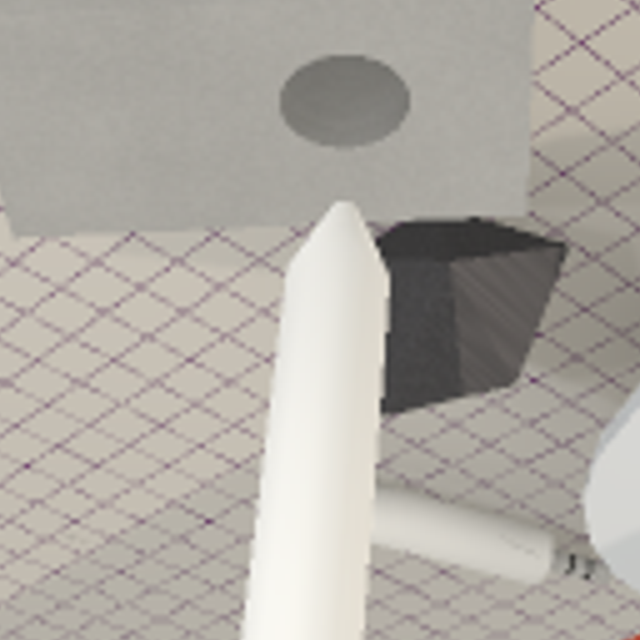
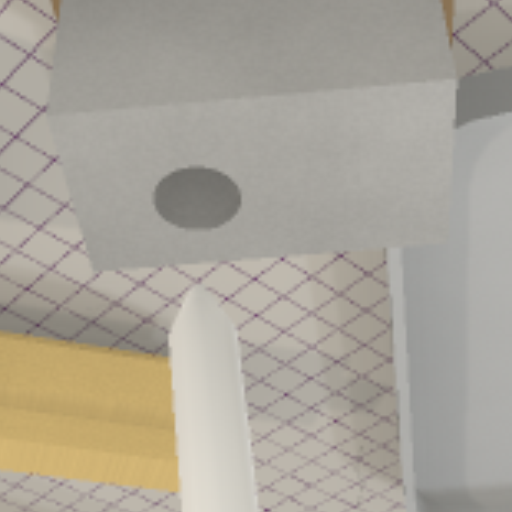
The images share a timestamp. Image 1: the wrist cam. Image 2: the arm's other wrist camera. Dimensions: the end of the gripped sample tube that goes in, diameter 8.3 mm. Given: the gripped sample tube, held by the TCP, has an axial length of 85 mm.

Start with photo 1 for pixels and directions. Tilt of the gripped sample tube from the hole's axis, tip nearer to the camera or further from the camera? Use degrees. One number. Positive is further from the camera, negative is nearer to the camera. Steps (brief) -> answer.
If it were straight, the gripped sample tube would be seen about 49° from end-on
It's seen about 49° from end-on
Its rear end leans 49 - 49 = 0°
So: 0

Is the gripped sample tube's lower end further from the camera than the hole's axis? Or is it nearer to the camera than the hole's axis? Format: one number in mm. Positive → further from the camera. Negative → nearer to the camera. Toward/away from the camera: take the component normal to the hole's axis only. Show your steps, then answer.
Photo 1: tip at (344, 208), hole at (344, 102)
Photo 2: tip at (198, 289), hole at (197, 199)
Let g be the gap along the axis, d the offset away from photo 1's camera, and s the offset to the right in photo 1
s ≈ -0.1 mm
In photo 1 it looks 8.7 mm out along the axis: 0.71 g + 0.7 d = 8.7
In photo 2 it looks 11.1 mm out along the axis: 0.7 g - 0.71 d + 0.06 s = 11.1
Solving: g = 14.0 mm, d = -1.8 mm
So: -1.8

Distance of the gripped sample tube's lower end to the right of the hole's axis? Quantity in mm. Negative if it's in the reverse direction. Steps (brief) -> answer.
Tip at (344, 208), hole at (344, 102)
Gap along the axis ≈ 14.0 mm
Pushed straight in, it lands at (344, 87)
Its miss has a component of 0.7 px to the left
Scale that way ≈ 11.36 px/mm
Offset = 0.7 / 11.36 = 0.1 mm
So: -0.1

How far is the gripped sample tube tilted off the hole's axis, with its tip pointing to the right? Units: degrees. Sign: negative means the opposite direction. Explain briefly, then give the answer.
Tip at (344, 208)
30 mm back along its center line: (313, 521)
If it were straight, that would be at (347, 524)
The difference has a component of 33.1 px to the left
At about 13.85 px/mm, that's 33.1 / 13.85 = 2.4 mm
Its rear end leans asin(2.4 / 30) = 5° that way, so its tip points to the right
So: 5
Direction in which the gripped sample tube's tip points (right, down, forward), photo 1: [0.10, -0.78, 0.62]
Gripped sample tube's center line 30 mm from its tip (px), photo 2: (218, 495)
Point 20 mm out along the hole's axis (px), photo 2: (196, 316)
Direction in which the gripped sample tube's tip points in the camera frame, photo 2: [-0.10, -0.79, 0.61]
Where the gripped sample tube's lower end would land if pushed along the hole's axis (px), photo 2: (198, 209)
